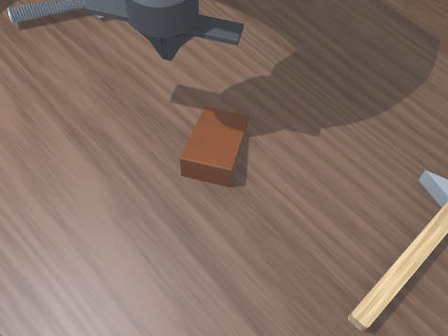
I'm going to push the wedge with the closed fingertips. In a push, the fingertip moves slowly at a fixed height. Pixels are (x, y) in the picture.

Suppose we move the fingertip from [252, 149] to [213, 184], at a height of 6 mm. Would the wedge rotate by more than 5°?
Yes
